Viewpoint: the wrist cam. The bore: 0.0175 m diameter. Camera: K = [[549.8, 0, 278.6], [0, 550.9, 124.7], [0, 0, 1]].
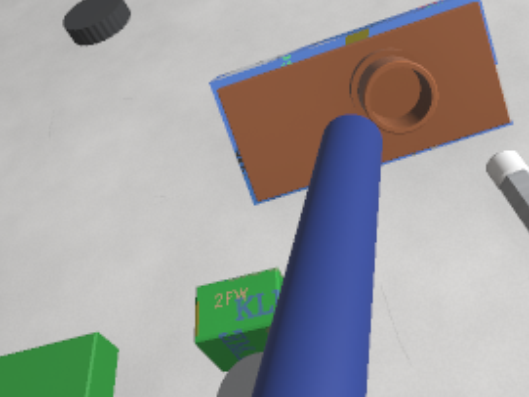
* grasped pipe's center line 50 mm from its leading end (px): (329, 274)
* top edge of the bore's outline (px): (402, 66)
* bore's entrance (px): (400, 98)
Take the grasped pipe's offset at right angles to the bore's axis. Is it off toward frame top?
No
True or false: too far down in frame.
True
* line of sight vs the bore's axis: 14 deg
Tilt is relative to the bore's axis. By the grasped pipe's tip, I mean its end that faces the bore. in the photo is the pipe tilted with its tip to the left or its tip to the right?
right
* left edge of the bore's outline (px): (369, 97)
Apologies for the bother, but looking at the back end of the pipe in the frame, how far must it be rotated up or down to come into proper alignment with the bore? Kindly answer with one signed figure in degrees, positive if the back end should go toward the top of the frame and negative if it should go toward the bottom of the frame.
+15°
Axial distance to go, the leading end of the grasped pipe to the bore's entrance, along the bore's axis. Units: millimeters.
Can't tell exactly when looking along the axis: probably 3 to 20 mm. A look from the side would settle it.
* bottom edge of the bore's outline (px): (399, 128)
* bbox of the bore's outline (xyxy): [369, 67, 431, 128]
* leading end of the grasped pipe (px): (352, 141)
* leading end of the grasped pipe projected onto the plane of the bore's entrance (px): (346, 128)
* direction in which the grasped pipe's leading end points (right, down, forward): [0.19, -0.45, 0.87]
